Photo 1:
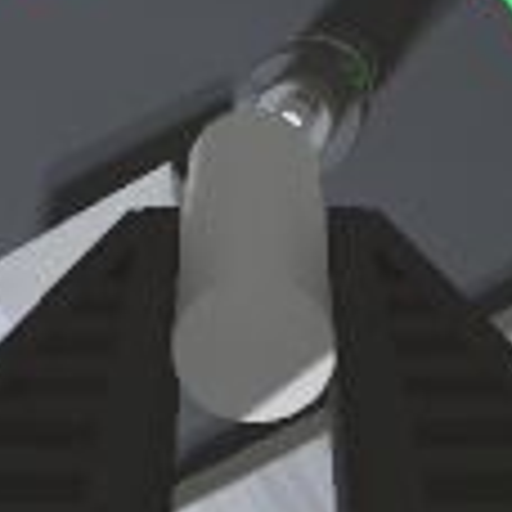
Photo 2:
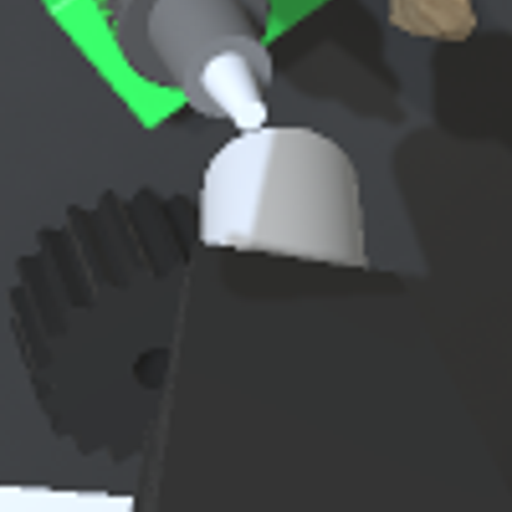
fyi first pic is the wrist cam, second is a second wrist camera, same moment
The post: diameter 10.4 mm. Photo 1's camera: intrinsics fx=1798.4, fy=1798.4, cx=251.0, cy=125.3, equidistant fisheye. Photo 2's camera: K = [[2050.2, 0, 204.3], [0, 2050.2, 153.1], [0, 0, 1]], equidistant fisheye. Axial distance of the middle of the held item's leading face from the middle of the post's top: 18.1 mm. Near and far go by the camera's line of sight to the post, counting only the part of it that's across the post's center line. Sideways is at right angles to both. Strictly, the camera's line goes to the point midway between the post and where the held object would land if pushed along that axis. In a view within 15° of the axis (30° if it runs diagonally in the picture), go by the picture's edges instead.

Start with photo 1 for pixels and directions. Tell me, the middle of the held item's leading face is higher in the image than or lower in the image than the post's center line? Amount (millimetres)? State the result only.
Lower, 3.1 mm

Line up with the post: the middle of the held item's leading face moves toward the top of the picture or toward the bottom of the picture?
Up

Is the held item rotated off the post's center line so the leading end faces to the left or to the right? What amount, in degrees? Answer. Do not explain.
Left, 5°

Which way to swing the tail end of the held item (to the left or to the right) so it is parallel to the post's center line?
Left

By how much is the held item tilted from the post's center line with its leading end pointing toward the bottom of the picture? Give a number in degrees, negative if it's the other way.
-15

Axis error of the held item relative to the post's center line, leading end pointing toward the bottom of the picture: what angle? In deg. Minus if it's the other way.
-15
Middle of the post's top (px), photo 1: [286, 126]
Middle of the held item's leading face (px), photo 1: [253, 168]
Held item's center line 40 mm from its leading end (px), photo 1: [253, 332]
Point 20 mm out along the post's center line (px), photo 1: [274, 141]
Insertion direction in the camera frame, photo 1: [0.09, -0.08, 0.99]
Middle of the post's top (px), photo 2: [250, 115]
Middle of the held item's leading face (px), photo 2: [280, 189]
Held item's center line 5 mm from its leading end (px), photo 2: [282, 221]
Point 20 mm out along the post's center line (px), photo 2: [313, 223]
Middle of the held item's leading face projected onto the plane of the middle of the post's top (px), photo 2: [225, 93]
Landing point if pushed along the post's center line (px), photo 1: [266, 152]

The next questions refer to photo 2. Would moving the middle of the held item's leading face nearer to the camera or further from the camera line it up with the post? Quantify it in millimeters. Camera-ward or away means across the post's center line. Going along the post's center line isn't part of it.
Further, 3.8 mm

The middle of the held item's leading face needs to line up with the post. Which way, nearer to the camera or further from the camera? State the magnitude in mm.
Further, 3.8 mm
